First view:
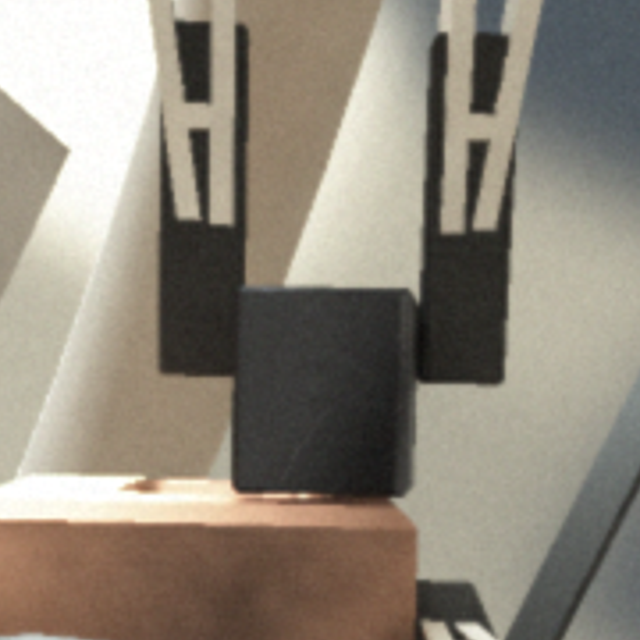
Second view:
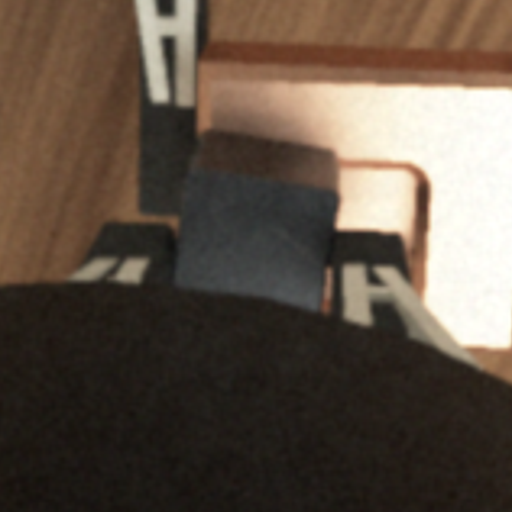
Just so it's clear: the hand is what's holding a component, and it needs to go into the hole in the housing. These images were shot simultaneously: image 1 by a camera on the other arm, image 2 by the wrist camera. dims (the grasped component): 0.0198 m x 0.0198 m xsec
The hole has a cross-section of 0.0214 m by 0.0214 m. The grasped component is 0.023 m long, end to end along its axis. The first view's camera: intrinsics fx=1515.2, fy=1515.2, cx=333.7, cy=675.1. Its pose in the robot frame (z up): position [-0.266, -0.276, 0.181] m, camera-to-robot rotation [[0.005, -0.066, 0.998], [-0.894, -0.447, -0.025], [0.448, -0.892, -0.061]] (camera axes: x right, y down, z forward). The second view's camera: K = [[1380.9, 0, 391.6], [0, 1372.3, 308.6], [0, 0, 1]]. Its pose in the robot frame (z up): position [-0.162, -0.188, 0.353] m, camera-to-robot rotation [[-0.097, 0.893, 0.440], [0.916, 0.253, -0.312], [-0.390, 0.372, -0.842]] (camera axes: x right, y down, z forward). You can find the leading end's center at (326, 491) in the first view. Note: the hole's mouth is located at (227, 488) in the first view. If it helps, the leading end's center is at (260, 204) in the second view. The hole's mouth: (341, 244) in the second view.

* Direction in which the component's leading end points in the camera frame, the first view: [-0.02, 0.98, 0.17]
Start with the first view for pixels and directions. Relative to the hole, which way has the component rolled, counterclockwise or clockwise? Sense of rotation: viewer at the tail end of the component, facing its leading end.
Clockwise
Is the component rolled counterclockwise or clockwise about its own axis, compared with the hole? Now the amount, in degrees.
8° clockwise
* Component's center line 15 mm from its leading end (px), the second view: (255, 236)
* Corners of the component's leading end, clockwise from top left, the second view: (203, 130), (336, 152), (315, 276), (186, 256)
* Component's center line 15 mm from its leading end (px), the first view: (328, 360)
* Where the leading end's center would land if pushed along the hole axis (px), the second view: (260, 204)
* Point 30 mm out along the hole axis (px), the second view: (343, 314)
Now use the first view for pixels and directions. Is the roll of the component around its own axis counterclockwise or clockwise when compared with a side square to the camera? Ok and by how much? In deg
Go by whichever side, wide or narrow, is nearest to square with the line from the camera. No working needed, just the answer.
6° clockwise
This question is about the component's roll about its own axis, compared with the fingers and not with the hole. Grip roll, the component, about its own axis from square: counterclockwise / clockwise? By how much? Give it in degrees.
8° clockwise
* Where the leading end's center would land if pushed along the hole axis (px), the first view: (325, 494)
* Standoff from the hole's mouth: 0.3 mm
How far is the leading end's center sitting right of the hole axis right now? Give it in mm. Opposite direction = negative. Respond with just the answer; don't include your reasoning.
11.7
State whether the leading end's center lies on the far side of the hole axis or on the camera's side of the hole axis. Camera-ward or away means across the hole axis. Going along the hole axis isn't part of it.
Camera's side
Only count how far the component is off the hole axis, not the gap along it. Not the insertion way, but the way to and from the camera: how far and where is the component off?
5.5 mm too close to the camera
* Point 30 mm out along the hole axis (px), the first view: (231, 230)
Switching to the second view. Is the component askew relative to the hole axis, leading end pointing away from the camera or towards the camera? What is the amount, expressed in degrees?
1° towards
